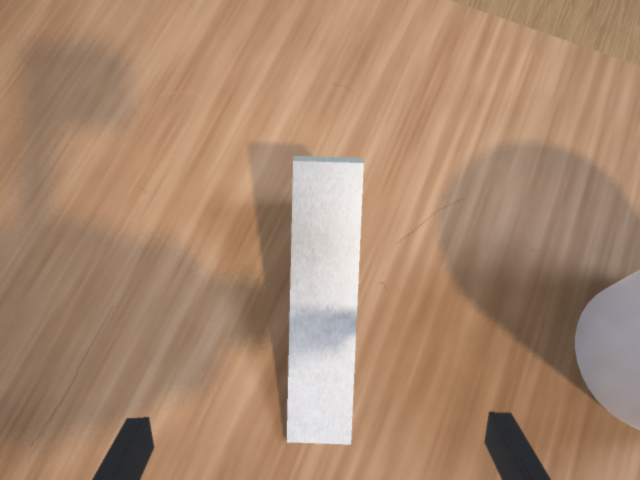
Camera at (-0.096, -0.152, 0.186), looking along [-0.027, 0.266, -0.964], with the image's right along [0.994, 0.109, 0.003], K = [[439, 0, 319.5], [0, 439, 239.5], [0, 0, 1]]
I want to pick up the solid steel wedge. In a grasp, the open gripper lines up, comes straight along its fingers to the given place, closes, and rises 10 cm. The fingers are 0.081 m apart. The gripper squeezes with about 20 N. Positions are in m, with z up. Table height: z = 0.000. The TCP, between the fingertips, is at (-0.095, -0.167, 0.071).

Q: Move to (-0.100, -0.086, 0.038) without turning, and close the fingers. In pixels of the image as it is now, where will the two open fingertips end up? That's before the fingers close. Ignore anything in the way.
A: (217, 175) and (438, 172)

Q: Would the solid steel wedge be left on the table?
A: No
